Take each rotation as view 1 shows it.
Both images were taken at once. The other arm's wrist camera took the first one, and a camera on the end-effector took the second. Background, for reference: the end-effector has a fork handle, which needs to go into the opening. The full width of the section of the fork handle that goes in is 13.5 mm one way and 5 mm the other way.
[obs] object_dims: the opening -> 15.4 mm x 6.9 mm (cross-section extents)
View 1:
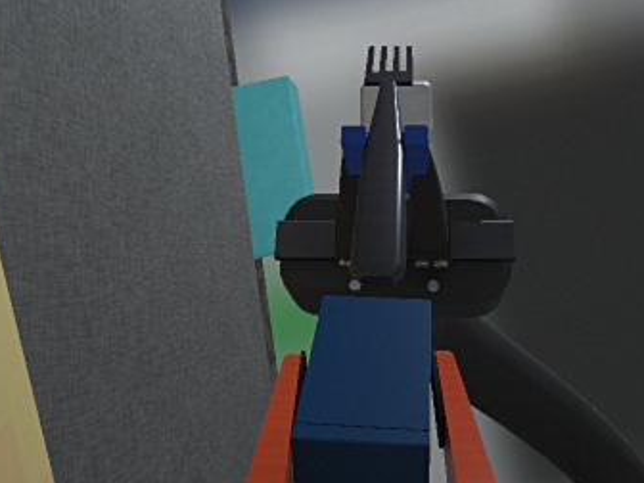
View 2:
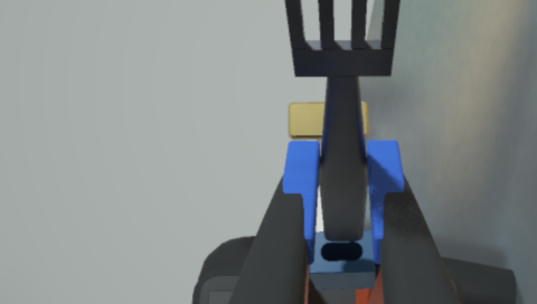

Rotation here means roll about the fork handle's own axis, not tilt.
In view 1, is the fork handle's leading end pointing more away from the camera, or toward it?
toward
